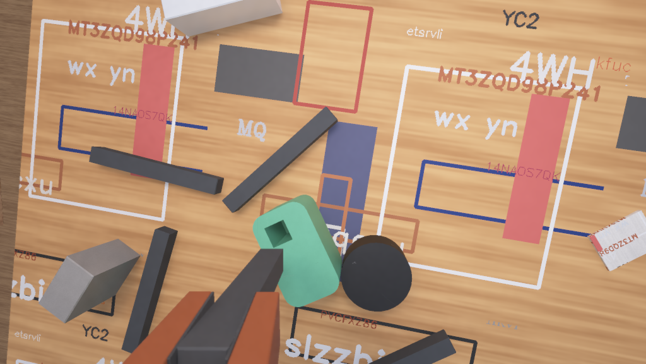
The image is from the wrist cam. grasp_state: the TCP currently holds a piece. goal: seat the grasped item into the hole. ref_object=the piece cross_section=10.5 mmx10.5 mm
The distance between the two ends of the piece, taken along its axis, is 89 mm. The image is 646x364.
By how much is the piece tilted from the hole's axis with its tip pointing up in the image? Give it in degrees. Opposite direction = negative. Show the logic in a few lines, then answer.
Tip at (272, 259)
50 mm back along its center line: (247, 300)
If it were straight, that would be at (231, 307)
The difference has a component of 7.7 px up in the image
At about 3.06 px/mm, that's 7.7 / 3.06 = 2.5 mm
Its back end leans asin(2.5 / 50) = 3° that way, so its tip points down in the image
Final answer: -3

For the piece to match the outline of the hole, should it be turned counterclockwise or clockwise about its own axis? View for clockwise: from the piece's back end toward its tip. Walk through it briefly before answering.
Across its tip, its midline runs from (261, 259) to (282, 259)
Matched to the hole, that would run from (262, 264) to (281, 255)
So it's rolled about 26° clockwise
Final answer: counterclockwise

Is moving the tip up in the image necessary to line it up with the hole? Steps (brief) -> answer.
Tip at (272, 259), hole at (278, 233)
Gap along the axis ≈ 27.7 mm
Pushed straight in, it lands at (285, 244)
Its miss has a component of 10.3 px down in the image
Scale that way ≈ 1.79 px/mm
Offset = 10.3 / 1.79 = 5.8 mm
Final answer: yes
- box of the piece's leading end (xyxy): [261, 249, 282, 269]
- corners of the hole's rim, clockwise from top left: (264, 228), (283, 219), (292, 239), (273, 248)
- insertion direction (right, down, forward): [0.11, -0.07, 0.99]
